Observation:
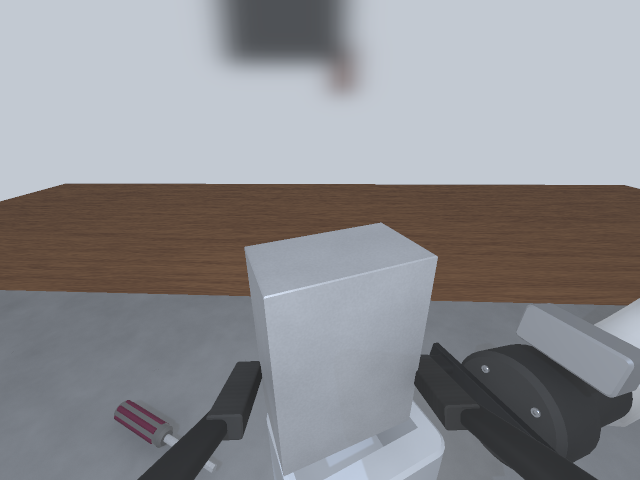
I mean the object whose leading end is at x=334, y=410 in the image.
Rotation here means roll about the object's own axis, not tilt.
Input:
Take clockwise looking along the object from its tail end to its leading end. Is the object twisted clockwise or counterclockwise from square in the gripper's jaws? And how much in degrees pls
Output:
counterclockwise, 19.4°
